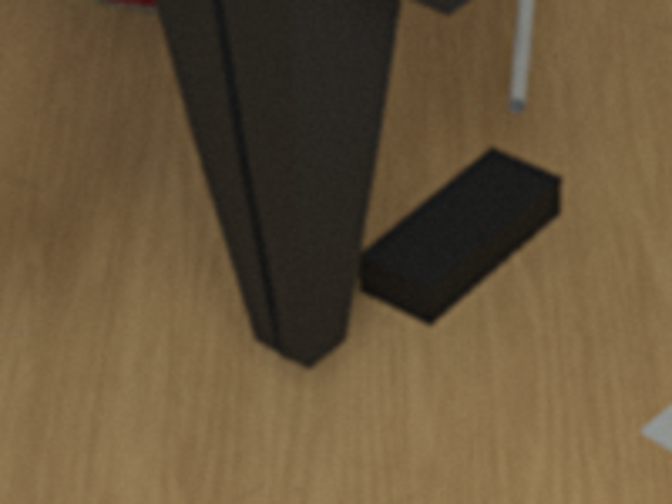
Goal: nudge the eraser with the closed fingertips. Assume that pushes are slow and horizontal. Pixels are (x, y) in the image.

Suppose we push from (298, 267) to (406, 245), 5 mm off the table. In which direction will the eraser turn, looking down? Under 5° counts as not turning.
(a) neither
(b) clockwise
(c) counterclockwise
c
